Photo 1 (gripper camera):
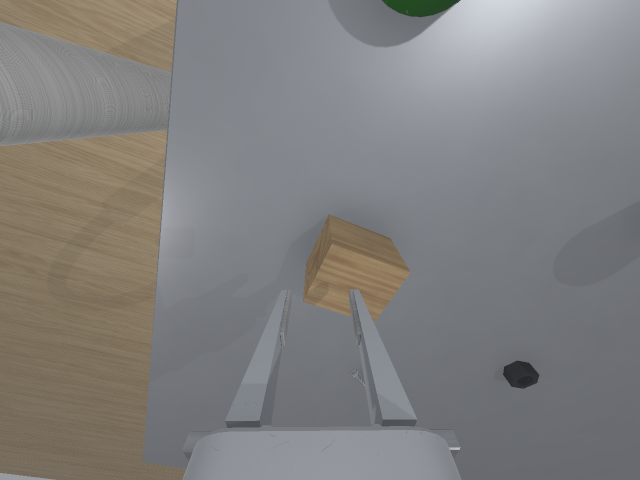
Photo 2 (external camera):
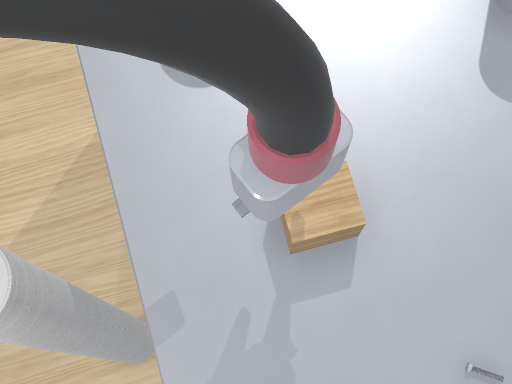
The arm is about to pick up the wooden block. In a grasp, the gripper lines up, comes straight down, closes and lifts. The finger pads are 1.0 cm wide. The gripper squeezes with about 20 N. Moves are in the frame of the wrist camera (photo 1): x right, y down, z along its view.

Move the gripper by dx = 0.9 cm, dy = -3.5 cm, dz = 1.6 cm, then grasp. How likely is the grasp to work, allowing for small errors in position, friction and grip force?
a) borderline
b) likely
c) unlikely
c

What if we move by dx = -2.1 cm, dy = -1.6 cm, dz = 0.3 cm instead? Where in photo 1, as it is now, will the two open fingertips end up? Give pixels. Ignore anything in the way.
(260, 269) and (316, 269)

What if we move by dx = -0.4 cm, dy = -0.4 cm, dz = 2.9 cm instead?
(291, 281) and (339, 280)

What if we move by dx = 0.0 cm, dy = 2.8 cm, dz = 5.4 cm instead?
(298, 312) and (341, 312)

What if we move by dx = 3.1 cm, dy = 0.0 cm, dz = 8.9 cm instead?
(331, 274) and (368, 274)
